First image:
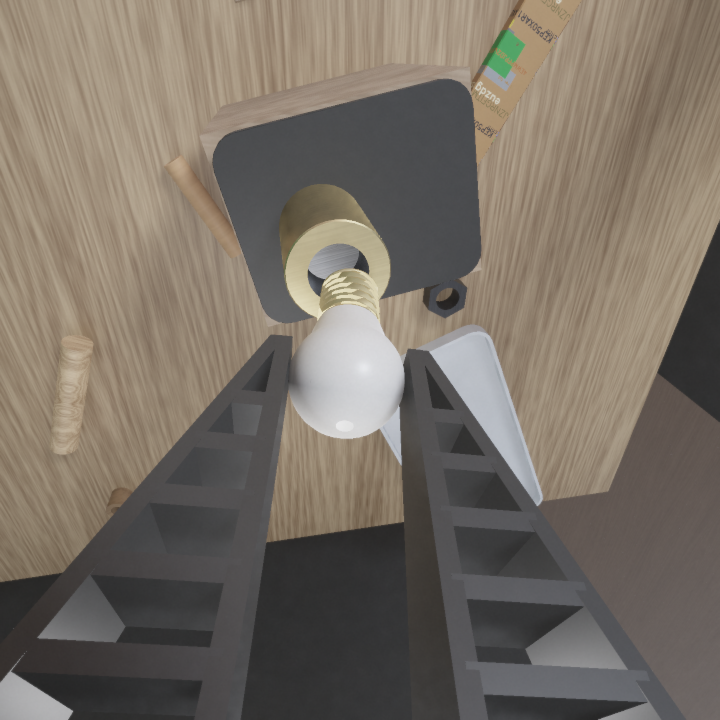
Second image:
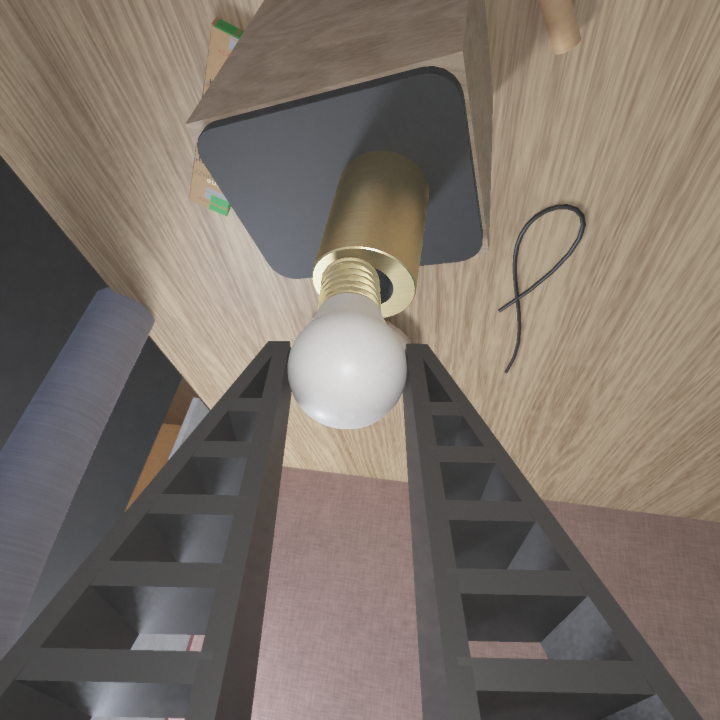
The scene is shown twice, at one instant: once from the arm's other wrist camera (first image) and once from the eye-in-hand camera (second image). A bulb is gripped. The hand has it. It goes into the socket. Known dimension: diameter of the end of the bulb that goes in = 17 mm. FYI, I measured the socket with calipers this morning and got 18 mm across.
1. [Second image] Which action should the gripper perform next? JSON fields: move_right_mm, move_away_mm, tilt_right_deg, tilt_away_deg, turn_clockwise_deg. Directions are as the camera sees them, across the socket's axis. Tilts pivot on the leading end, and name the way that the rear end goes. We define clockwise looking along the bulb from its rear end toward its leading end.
{"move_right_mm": 3.9, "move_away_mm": 3.8, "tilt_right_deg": -7, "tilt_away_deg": 14, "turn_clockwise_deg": 0}
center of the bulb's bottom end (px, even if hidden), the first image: (349, 291)
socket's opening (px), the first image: (338, 273)
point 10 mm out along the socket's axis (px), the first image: (343, 288)
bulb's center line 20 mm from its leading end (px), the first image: (347, 337)
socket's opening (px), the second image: (363, 286)
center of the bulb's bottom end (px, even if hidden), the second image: (350, 281)
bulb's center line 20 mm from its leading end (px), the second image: (348, 327)
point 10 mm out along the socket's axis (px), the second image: (357, 313)
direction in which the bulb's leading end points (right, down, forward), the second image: [0.02, -0.70, 0.72]
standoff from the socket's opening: 2.2 mm
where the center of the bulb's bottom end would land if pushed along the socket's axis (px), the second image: (351, 275)
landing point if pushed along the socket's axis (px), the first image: (348, 288)
